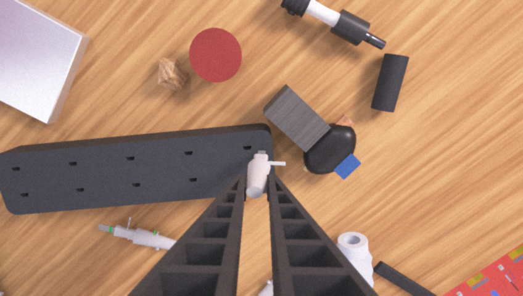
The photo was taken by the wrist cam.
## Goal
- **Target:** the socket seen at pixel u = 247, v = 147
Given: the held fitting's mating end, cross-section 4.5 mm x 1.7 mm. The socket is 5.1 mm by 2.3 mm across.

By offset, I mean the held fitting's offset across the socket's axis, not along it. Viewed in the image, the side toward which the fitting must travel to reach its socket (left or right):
Left
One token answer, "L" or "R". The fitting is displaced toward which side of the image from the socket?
R
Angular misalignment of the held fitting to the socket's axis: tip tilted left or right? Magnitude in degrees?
3.8° right
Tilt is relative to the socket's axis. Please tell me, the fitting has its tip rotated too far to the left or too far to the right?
Too far to the right.
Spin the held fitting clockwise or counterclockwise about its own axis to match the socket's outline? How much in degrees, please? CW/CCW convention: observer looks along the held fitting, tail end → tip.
Unclear from this view: probably between 1.0° counterclockwise and 33.0° counterclockwise. I'd look again from closer, or from another side.
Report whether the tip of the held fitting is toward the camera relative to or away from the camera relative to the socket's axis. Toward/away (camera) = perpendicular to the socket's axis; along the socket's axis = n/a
Away
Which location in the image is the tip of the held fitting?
(262, 151)
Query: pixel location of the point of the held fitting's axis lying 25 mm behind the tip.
(259, 166)
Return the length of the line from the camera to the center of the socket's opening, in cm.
18.0 cm
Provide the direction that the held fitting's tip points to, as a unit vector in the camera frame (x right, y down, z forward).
[0.07, -0.29, 0.96]
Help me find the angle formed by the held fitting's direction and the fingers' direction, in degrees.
3.9
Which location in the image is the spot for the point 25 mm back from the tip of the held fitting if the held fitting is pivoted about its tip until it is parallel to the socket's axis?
(262, 166)
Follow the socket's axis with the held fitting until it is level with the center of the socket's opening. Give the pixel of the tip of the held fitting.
(262, 151)
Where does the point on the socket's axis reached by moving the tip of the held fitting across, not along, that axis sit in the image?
(247, 148)
